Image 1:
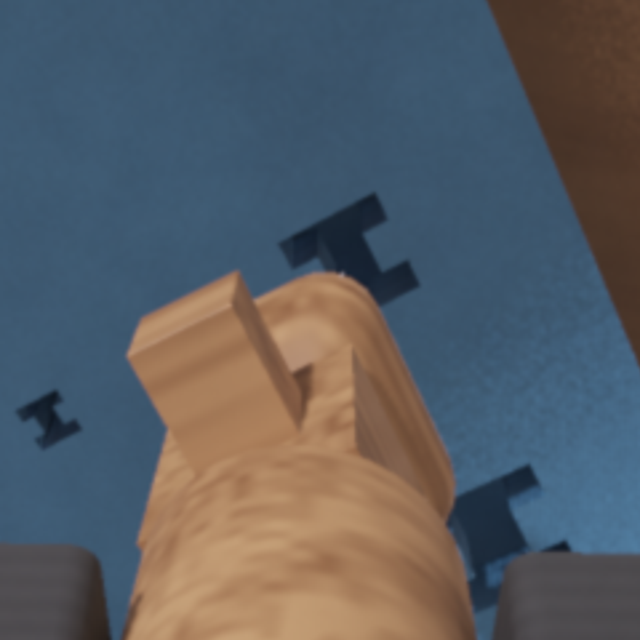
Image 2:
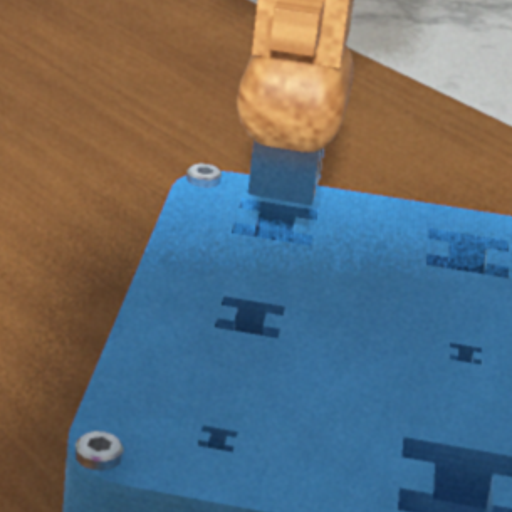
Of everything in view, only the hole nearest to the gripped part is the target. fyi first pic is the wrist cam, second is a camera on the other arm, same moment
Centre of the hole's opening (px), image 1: [349, 264]
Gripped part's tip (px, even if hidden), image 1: [312, 354]
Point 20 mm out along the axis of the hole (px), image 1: [356, 335]
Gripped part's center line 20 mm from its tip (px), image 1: [308, 450]
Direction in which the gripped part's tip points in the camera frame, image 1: [0.07, -0.50, 0.86]
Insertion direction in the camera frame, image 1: [0.05, -0.53, 0.85]
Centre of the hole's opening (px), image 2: [250, 316]
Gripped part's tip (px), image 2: [284, 186]
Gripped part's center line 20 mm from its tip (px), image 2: [298, 73]
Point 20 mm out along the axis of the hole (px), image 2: [262, 211]
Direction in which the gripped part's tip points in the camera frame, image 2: [-0.08, 0.91, 0.40]
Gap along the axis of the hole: 26.3 mm
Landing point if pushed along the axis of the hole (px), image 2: [266, 327]
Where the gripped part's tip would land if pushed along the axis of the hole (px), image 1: [310, 258]
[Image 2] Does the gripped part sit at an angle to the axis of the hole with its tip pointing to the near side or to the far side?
Far side
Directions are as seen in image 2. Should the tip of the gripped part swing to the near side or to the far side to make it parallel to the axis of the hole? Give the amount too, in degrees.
Near side, 2.0°
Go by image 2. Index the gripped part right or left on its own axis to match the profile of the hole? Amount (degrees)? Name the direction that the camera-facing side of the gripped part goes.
Right, 1.3°
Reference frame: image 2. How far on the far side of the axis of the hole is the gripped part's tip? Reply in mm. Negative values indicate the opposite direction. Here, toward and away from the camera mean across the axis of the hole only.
-2.7
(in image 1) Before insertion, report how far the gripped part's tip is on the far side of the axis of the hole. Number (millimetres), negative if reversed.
-1.0
